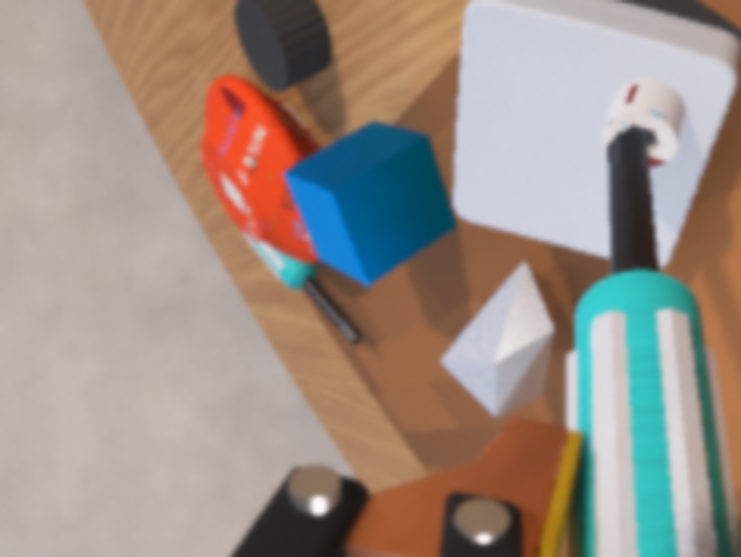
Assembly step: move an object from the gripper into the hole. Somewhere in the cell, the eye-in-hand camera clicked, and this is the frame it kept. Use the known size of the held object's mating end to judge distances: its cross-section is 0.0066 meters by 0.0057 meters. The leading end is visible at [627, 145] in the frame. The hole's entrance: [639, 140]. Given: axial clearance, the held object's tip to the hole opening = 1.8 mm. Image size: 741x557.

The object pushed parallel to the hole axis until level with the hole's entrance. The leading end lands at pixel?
[629, 137]

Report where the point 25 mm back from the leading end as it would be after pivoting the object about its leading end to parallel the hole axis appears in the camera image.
[591, 260]

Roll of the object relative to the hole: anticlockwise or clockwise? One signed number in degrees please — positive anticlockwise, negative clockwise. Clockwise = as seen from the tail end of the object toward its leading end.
4.9

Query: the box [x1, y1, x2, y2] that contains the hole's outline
[619, 124, 660, 156]

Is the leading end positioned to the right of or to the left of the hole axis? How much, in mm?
1.7 mm left

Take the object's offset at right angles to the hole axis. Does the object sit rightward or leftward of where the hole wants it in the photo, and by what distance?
Leftward, 1.7 mm

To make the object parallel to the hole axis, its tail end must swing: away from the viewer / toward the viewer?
away

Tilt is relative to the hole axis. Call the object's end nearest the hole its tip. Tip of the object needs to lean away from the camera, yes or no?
No

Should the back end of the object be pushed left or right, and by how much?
Left, 10.9°

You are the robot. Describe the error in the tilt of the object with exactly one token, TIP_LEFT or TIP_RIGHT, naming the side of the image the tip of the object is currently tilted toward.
TIP_LEFT

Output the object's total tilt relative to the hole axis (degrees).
17.1
